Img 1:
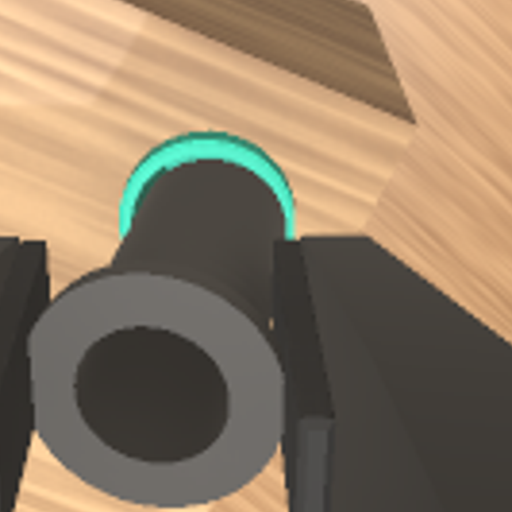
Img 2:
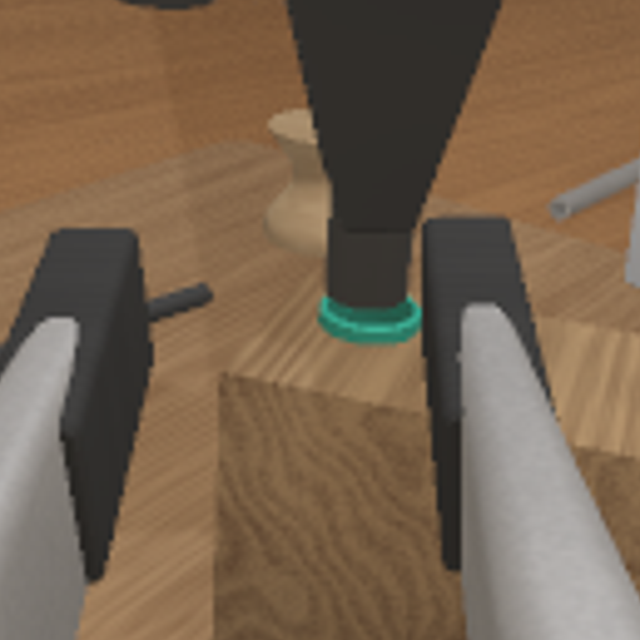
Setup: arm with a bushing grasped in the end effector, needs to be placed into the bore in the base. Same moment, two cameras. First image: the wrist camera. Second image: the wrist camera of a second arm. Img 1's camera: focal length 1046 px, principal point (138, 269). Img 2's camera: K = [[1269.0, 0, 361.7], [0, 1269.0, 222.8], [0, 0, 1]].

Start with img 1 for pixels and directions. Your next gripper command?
Swing the bushing's rear end 5.8° to the right, pivoting on its tip. Move the bushing 0.07 cm to the left and 0.10 cm further from the camera. Then push it straight in.
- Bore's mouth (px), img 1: (205, 226)
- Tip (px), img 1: (212, 229)
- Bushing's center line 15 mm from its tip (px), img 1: (185, 303)
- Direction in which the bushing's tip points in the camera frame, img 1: [0.21, -0.43, 0.88]
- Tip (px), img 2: (366, 289)
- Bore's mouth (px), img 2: (370, 306)
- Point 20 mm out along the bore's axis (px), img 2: (379, 192)
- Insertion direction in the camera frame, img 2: [-0.07, 0.93, 0.36]
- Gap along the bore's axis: 0.28 cm
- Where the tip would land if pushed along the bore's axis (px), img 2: (364, 304)
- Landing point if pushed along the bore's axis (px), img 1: (214, 217)
